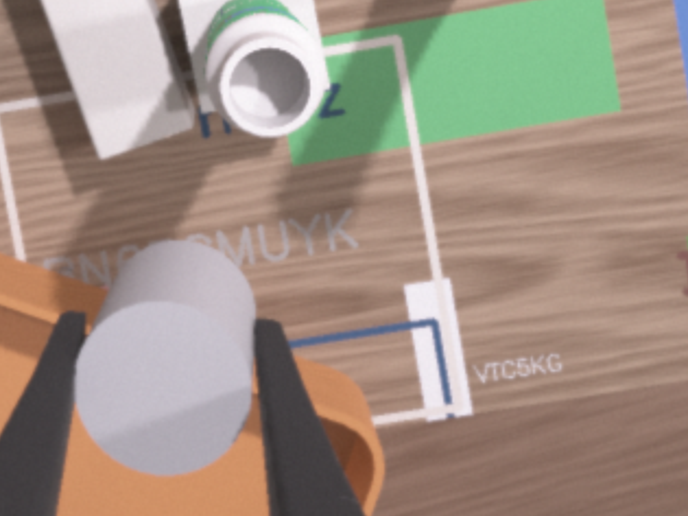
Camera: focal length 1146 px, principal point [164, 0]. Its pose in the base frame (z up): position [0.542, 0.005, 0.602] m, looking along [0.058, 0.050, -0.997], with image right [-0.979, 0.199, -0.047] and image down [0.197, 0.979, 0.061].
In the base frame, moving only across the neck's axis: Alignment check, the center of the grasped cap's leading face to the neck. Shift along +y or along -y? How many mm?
27.2 mm -y
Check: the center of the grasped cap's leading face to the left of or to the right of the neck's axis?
left
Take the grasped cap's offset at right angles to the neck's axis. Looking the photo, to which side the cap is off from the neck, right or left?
Left
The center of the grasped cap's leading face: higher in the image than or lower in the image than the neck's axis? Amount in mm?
30.6 mm lower
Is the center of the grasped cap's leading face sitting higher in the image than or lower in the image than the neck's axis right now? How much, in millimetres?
30.6 mm lower
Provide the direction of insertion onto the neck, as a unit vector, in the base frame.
[0.00, 0.00, -1.00]
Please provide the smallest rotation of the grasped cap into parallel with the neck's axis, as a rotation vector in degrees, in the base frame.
[0, -3, 0]
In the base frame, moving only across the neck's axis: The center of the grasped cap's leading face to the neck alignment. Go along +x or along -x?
-x
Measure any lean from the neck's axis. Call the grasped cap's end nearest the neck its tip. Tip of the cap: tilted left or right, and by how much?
Right by 3°
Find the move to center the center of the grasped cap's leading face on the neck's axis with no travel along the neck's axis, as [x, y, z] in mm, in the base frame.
[-20.1, -27.2, 0.0]
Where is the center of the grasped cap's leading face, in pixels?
[181, 313]
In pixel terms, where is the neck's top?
[269, 88]
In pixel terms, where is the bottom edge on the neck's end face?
[269, 137]
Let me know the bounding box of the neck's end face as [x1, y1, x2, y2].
[219, 38, 319, 137]
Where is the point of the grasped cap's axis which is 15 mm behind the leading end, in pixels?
[171, 349]
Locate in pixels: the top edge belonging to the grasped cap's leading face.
[181, 239]
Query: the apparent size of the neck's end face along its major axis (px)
100
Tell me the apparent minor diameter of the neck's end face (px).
98
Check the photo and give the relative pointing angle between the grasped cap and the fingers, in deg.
10
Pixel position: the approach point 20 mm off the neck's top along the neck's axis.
[275, 105]
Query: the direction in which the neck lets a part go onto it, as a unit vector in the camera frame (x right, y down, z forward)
[0.05, -0.06, 1.00]
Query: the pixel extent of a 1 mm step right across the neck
5.9
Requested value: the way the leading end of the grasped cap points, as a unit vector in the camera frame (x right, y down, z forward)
[0.10, -0.07, 0.99]
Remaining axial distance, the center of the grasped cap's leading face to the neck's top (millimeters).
Unclear when looking along the axis: probably 9 to 30 mm. A look from the side would settle it.
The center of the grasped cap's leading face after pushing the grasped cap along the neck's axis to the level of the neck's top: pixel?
[186, 263]
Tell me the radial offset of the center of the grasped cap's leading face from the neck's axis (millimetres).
33.8
